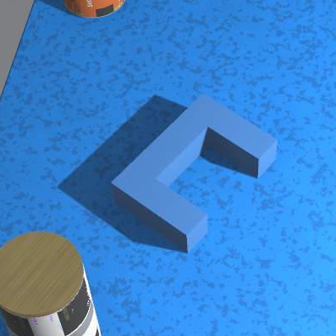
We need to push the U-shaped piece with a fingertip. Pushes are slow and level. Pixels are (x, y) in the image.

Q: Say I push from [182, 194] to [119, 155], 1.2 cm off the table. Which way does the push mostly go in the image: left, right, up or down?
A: left

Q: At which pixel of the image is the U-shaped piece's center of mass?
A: [188, 165]

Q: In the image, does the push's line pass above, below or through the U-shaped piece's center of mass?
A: Below it

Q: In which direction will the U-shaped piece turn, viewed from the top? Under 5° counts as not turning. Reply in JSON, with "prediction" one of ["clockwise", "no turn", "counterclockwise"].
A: {"prediction": "clockwise"}
